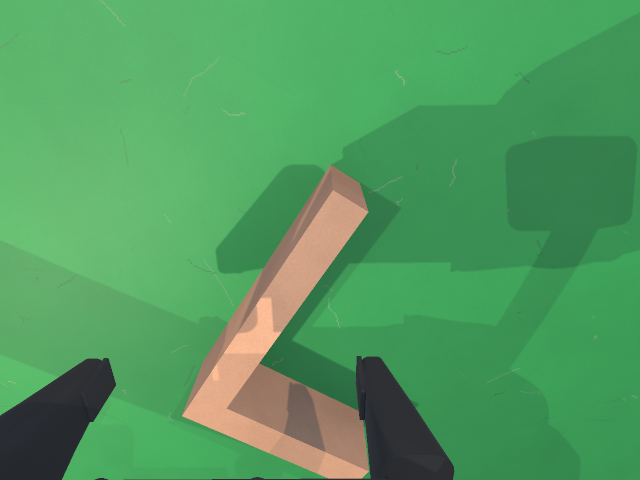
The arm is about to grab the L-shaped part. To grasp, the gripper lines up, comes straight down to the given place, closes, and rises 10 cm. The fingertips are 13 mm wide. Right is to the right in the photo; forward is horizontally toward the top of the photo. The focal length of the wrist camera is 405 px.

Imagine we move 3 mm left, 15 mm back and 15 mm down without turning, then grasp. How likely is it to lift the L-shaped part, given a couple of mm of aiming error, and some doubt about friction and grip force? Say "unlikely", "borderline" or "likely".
borderline

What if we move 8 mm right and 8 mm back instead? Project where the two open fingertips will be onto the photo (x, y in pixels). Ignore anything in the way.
[138, 387] and [376, 385]

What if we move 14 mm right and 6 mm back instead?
[155, 385] and [394, 383]
